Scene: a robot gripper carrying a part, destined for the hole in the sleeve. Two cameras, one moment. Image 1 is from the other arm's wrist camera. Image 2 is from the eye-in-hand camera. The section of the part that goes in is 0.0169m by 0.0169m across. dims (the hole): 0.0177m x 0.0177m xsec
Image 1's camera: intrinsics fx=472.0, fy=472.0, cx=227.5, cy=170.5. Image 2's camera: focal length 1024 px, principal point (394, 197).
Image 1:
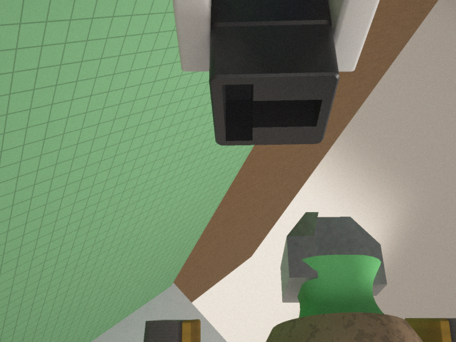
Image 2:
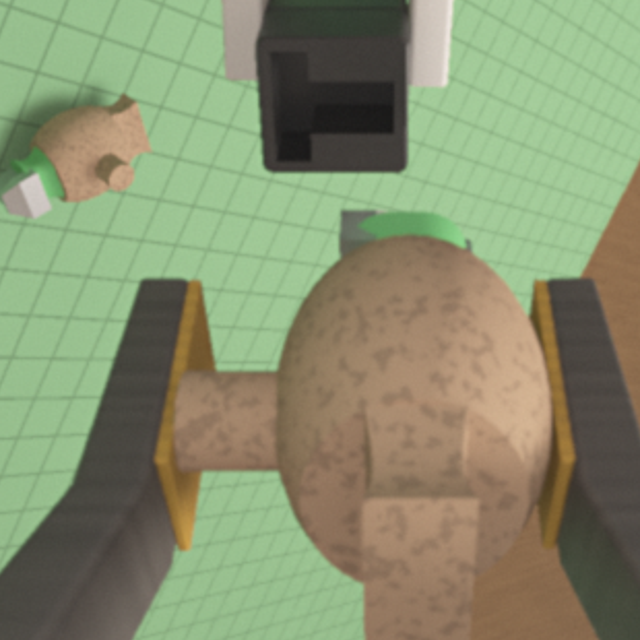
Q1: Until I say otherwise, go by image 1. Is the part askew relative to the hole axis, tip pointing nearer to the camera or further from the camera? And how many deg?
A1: 0°
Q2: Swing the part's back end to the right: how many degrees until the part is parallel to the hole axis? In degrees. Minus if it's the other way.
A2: 0
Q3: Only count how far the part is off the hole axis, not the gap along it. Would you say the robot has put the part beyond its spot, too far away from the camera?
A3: Yes
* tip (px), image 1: (325, 220)
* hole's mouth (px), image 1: (271, 114)
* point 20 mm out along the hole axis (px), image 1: (276, 213)
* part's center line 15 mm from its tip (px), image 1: (334, 300)
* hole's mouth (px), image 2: (333, 108)
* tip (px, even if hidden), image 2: (405, 239)
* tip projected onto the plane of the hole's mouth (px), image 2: (403, 182)
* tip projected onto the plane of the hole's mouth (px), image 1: (318, 148)
